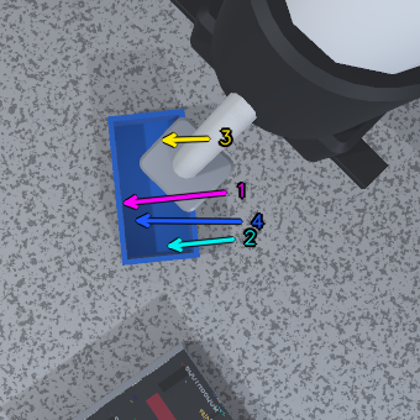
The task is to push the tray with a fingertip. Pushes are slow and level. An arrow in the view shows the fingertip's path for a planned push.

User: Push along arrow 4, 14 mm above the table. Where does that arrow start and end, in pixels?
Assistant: From [240, 221] to [138, 220]

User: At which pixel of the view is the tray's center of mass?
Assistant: [152, 188]

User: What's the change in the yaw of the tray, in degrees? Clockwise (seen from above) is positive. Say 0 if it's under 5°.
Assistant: 40
